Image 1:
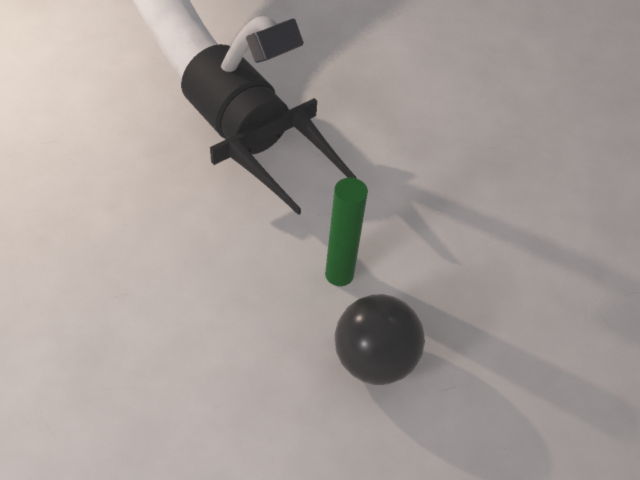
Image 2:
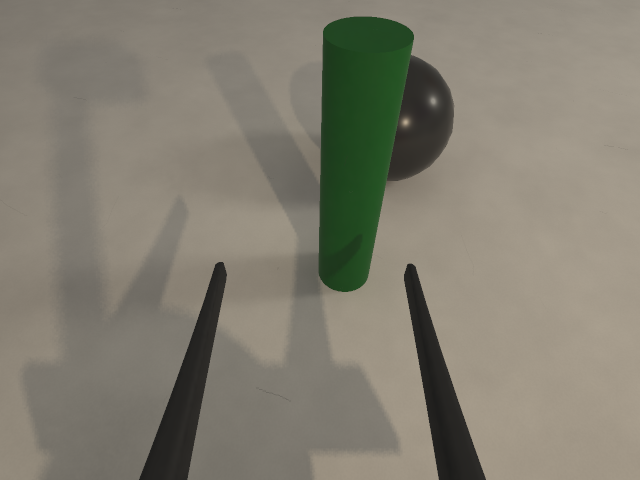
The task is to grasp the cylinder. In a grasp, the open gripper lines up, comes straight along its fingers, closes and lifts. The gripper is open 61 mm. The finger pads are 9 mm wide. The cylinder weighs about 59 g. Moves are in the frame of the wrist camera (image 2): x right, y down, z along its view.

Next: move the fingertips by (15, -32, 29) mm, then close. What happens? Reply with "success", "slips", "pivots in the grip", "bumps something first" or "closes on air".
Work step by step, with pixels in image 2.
Open fingertips: (279, 185) and (425, 187)
Their height above the table: 59 mm
Way in: clear.
The fingers overlap it by 14 mm from their tips.
Width at the pads: 26 mm
Once gripped, the pads press on it head-on.
Weight: about 59 g
Center of mass: (352, 186)
The pads can hold that.
Answer: success
